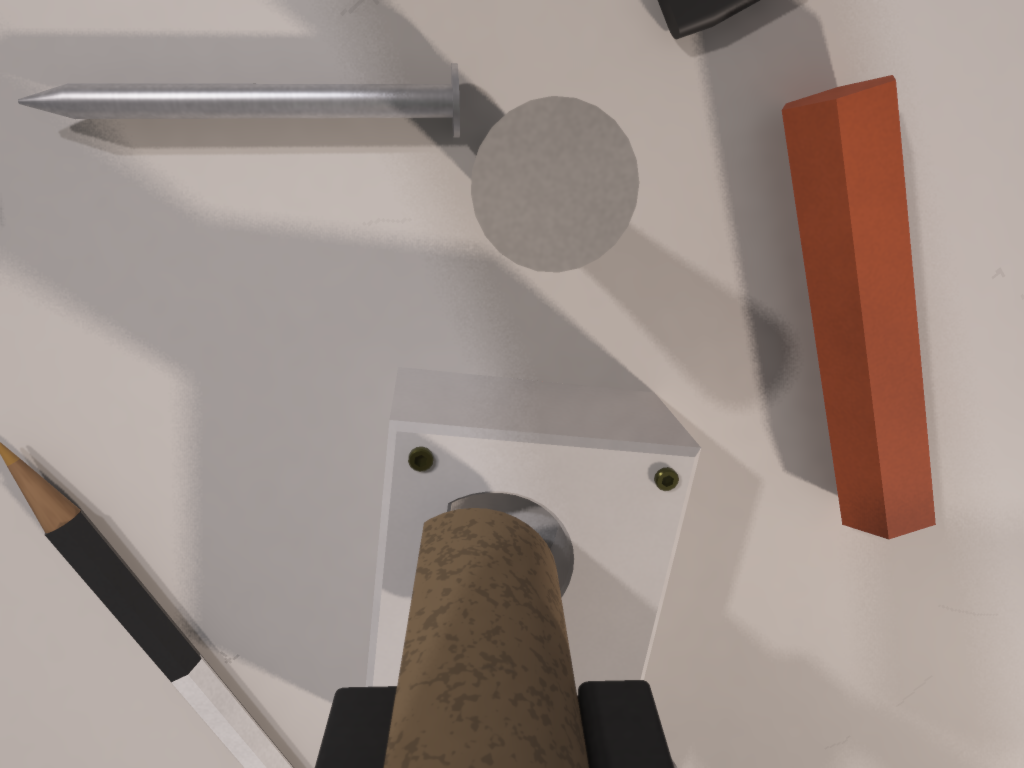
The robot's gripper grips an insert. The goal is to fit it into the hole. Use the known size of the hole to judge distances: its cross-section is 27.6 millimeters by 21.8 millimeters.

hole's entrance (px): [491, 566]
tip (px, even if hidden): [474, 577]
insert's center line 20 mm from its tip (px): [472, 663]
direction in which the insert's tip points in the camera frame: [-0.03, -0.33, 0.94]
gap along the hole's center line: 4.8 mm
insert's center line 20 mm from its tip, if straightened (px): [481, 663]
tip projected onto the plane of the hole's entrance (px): [473, 560]
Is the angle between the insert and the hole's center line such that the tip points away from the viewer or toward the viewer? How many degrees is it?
away, 1 deg
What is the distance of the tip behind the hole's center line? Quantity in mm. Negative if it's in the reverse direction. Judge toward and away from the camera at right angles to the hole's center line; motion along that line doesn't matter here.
-1.6
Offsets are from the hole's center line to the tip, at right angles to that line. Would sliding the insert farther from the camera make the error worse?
No
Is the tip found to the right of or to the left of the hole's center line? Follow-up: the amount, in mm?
left, 2.9 mm
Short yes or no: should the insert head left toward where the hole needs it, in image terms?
No
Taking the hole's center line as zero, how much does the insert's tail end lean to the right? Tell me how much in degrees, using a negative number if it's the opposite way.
-4
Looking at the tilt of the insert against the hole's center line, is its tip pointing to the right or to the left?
right
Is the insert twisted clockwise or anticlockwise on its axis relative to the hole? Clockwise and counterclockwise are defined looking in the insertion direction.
anticlockwise
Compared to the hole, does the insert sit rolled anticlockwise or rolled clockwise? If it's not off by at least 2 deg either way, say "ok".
anticlockwise
